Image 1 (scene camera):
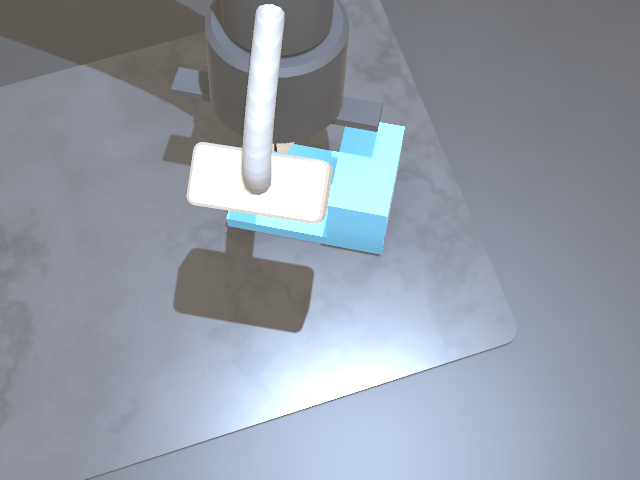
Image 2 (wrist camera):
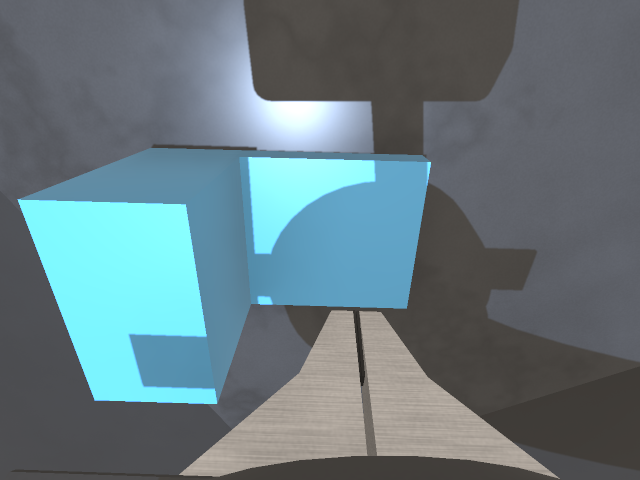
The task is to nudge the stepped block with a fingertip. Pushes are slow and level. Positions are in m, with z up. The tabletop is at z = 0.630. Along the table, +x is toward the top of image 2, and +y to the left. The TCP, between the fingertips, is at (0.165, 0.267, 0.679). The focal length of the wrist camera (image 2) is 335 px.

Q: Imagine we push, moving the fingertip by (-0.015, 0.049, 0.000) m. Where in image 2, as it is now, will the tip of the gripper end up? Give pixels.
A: (190, 353)

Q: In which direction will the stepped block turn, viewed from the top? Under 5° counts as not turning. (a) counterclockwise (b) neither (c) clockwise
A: c

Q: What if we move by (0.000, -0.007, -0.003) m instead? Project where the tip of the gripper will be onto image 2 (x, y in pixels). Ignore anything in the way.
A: (378, 309)

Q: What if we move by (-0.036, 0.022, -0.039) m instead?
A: (293, 324)
